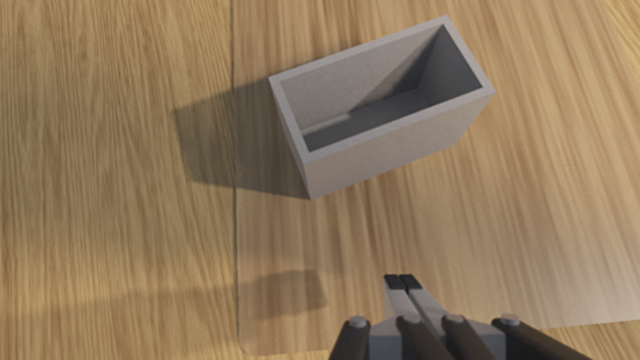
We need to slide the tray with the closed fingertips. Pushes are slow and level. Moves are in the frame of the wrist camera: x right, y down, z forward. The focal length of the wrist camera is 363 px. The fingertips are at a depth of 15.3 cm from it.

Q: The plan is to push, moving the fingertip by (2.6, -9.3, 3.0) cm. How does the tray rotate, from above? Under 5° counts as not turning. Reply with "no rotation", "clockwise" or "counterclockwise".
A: counterclockwise
